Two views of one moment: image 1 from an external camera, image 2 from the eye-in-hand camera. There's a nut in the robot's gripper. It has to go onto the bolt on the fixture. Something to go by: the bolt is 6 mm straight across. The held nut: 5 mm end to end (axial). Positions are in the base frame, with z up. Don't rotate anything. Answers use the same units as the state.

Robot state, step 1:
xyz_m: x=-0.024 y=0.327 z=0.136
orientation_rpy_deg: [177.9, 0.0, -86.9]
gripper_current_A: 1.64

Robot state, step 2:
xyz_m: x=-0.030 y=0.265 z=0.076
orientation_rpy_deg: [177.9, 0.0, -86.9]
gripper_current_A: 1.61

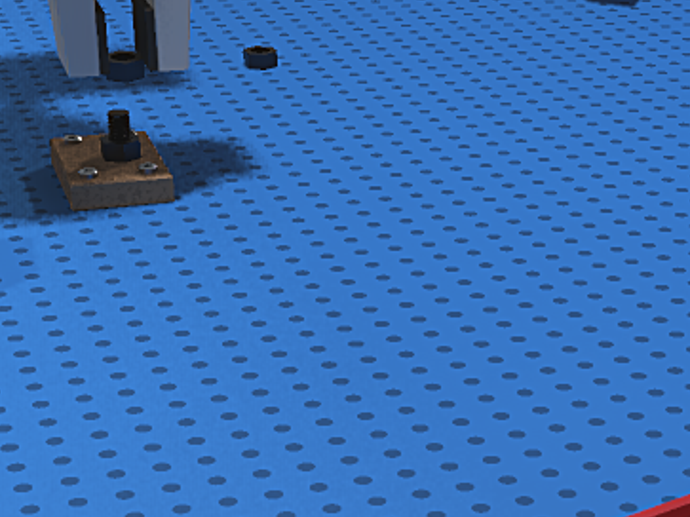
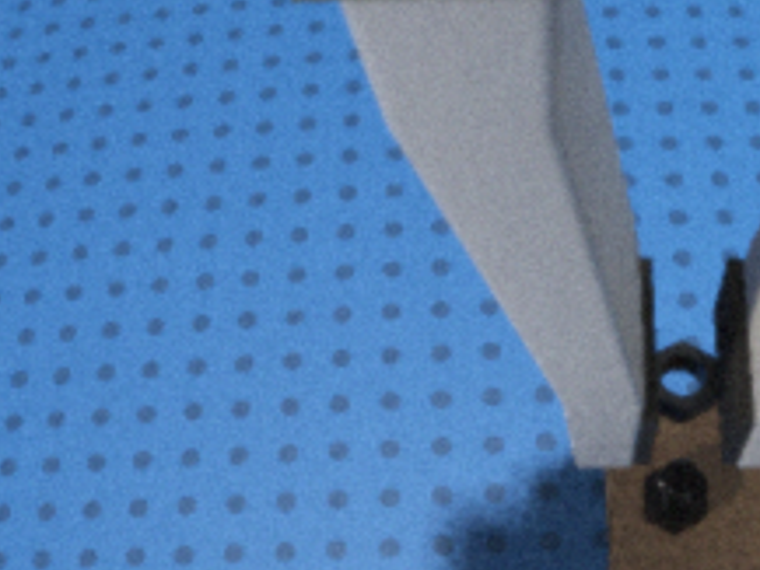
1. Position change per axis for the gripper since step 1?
x=-0.006 y=-0.062 z=-0.060

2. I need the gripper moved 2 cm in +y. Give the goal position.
x=-0.030 y=0.285 z=0.076
